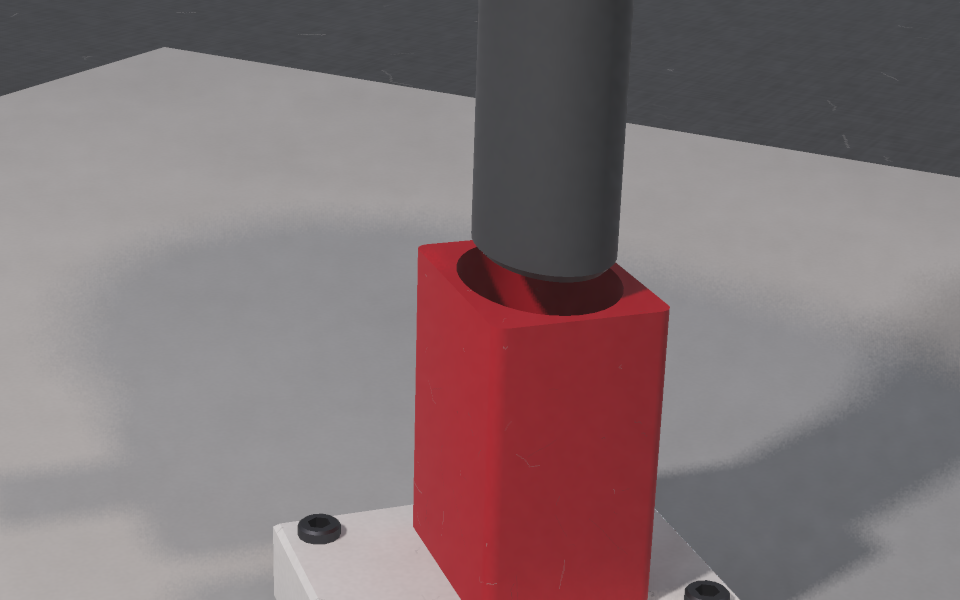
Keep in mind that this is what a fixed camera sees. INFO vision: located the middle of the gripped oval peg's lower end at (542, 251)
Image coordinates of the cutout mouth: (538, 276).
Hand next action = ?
It's lined up and straight, so slide it straight in.
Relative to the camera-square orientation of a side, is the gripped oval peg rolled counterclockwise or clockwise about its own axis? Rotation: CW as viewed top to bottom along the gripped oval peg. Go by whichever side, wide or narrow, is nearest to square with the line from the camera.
counterclockwise
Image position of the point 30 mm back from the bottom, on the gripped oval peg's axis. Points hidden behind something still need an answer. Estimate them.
(553, 25)
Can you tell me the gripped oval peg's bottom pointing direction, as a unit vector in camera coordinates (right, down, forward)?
[-0.03, 0.93, 0.36]
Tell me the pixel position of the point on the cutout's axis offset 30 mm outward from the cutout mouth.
(549, 52)
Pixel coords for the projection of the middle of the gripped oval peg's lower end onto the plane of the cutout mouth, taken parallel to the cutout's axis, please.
(541, 276)
